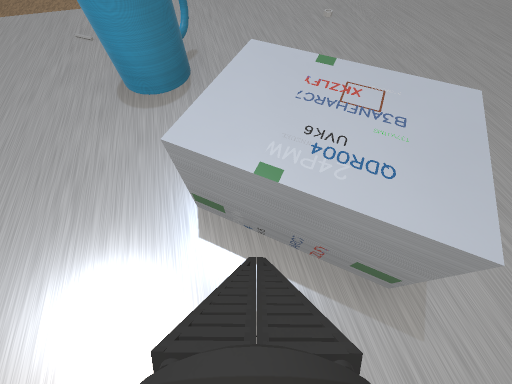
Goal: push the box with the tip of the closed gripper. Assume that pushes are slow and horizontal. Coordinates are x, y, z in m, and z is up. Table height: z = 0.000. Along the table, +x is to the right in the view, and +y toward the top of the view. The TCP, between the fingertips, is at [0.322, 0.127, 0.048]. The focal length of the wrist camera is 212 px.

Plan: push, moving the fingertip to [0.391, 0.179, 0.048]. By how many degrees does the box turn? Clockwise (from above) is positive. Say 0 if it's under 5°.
-27

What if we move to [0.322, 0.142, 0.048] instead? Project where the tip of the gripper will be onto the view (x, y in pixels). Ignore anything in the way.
[256, 240]

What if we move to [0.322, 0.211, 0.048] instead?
[256, 145]
